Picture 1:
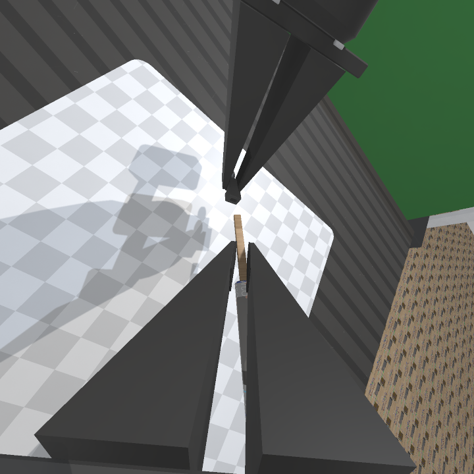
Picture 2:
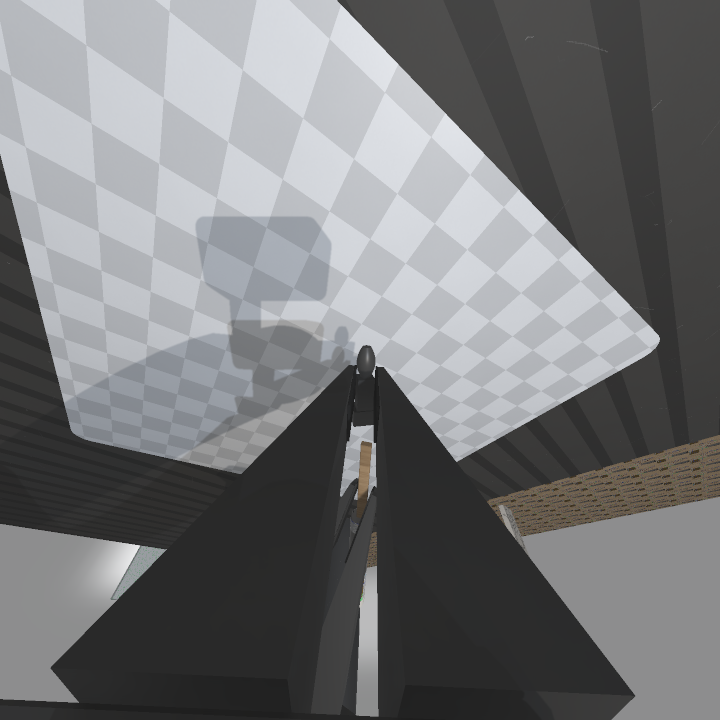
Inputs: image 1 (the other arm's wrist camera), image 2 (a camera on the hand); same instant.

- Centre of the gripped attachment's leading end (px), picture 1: (233, 200)
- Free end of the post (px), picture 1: (237, 215)
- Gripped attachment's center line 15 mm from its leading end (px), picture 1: (232, 188)
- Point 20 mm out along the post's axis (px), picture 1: (235, 198)
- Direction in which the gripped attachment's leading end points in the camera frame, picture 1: [0.11, 0.86, -0.49]
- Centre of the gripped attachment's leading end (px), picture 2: (363, 420)
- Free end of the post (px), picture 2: (366, 443)
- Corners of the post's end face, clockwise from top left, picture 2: (361, 440), (372, 442), (371, 446), (360, 444)
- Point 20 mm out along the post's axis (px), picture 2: (368, 413)
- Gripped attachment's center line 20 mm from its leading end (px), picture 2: (364, 387)
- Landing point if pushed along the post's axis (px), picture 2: (361, 445)
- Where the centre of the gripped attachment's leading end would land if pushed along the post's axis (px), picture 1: (234, 214)
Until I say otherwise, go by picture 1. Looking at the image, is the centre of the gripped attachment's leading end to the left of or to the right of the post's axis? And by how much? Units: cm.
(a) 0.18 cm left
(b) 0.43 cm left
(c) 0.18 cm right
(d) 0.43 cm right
a
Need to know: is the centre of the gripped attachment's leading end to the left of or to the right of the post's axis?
Left
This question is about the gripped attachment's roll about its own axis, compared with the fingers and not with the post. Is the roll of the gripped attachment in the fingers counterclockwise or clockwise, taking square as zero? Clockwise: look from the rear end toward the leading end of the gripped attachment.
Counterclockwise
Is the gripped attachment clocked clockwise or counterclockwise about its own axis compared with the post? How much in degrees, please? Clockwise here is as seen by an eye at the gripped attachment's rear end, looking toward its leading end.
24 degrees counterclockwise
